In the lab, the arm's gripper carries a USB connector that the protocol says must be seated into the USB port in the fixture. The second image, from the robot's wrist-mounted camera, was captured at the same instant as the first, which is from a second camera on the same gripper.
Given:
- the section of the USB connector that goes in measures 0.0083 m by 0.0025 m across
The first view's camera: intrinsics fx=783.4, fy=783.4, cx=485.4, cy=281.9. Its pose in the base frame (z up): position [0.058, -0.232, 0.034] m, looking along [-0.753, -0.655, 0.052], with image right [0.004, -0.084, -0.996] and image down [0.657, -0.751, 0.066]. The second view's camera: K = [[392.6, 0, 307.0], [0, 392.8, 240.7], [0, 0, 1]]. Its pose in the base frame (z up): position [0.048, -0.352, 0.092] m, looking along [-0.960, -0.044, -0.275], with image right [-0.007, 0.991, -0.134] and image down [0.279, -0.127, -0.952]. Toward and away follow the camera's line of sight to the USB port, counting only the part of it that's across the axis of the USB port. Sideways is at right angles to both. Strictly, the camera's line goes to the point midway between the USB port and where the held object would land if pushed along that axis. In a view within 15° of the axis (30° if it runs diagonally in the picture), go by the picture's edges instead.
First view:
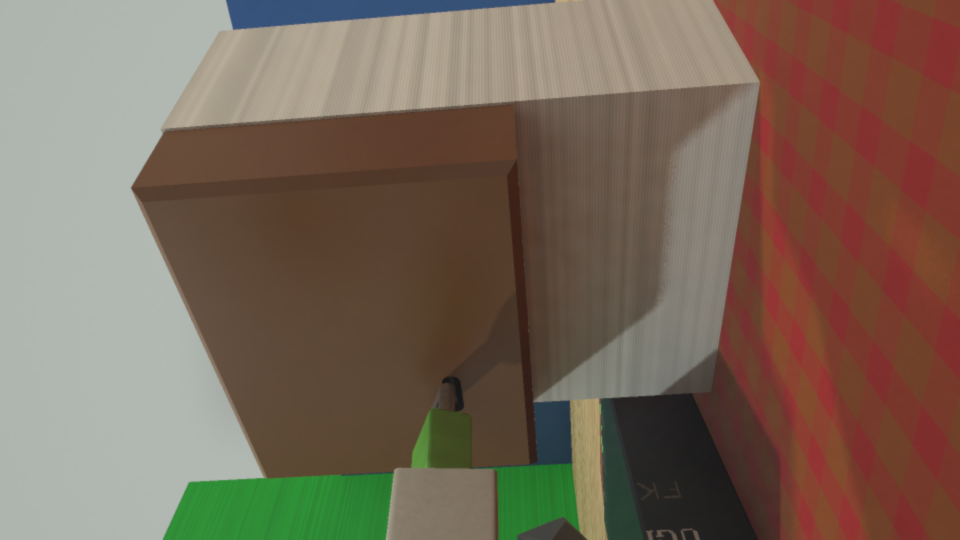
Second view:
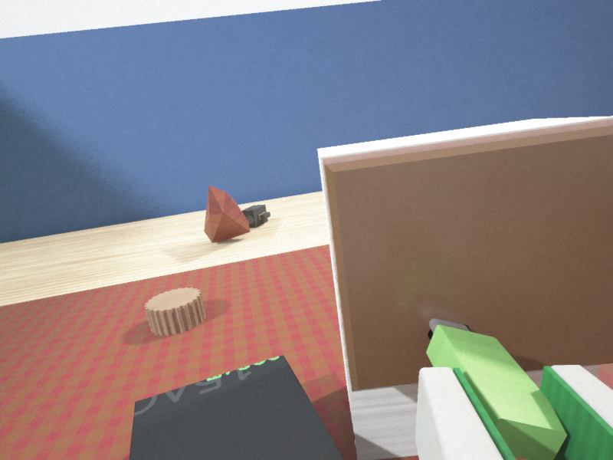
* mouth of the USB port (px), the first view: [453, 394]
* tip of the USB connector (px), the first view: [442, 398]
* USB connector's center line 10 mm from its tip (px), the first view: [441, 448]
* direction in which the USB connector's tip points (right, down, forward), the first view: [-0.02, -0.66, 0.76]
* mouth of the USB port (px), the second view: [448, 332]
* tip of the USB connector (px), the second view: [447, 326]
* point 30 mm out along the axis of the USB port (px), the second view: [523, 442]
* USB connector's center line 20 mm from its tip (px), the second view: [490, 389]
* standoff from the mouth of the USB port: 0 mm
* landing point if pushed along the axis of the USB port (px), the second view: [446, 325]
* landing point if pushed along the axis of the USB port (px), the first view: [442, 396]
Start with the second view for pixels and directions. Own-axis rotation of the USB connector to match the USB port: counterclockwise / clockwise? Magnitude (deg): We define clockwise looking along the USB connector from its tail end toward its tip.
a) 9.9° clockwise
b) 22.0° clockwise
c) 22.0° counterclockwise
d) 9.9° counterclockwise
c
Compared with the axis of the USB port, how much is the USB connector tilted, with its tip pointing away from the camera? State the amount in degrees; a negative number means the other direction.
-0.8
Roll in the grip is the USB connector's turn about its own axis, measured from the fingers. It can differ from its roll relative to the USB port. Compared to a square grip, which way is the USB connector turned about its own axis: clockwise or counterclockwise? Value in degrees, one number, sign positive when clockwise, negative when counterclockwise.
15.8
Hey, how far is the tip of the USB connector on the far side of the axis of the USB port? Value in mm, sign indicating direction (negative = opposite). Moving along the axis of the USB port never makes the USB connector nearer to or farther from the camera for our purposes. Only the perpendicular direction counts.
-2
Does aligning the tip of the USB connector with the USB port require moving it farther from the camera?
yes
